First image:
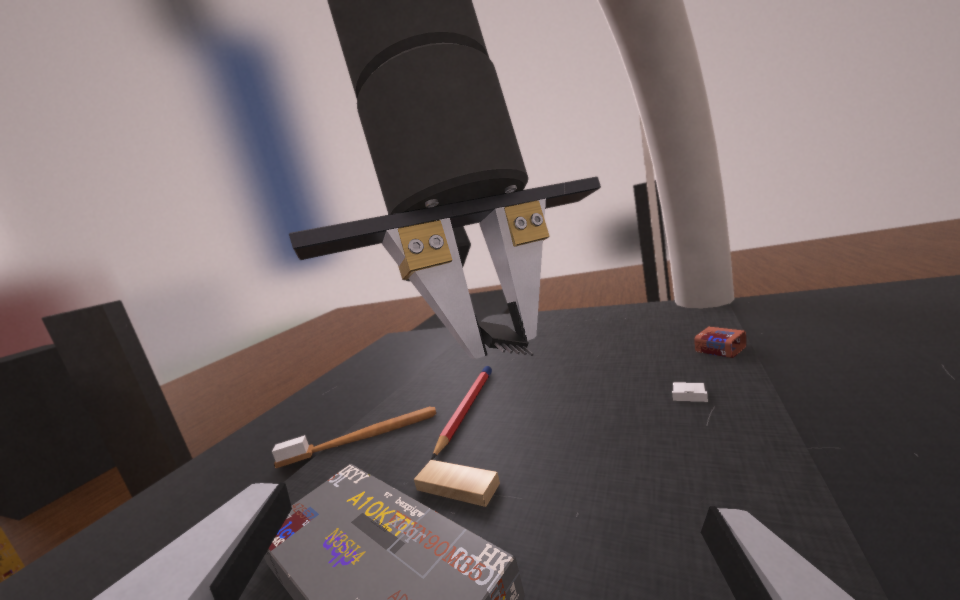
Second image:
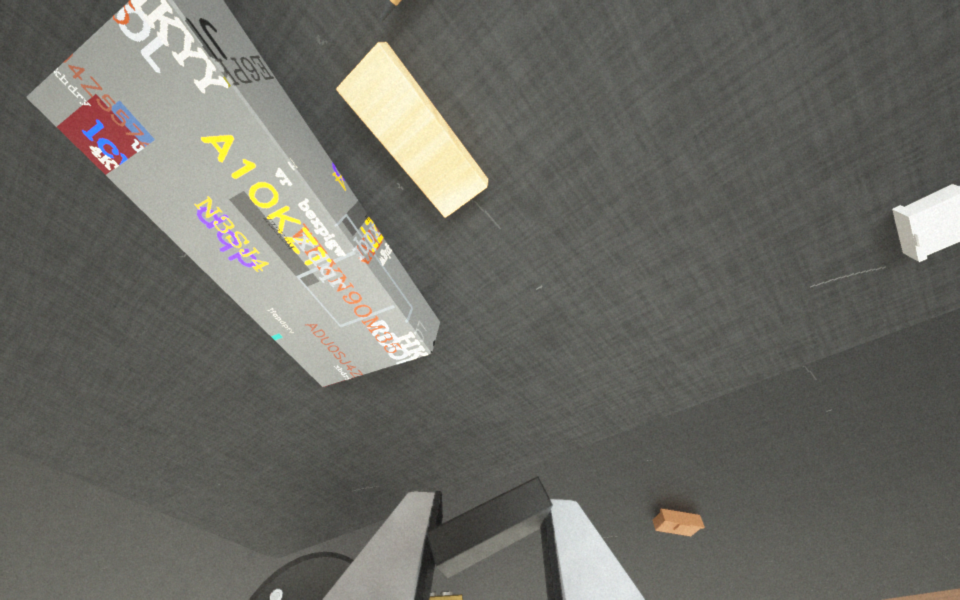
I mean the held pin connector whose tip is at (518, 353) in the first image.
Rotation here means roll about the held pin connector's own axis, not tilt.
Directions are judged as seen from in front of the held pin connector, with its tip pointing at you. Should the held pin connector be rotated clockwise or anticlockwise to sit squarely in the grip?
anticlockwise
